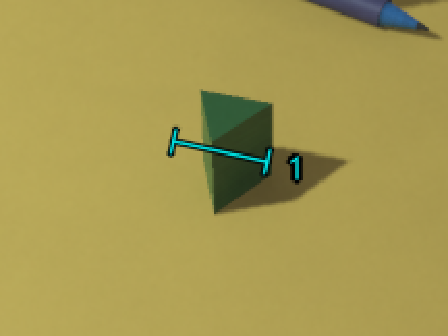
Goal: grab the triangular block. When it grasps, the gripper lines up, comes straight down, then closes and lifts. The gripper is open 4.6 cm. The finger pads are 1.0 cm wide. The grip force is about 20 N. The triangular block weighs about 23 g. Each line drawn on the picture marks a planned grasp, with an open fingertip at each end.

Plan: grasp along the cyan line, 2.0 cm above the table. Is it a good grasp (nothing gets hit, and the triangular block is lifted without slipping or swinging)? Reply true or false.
true
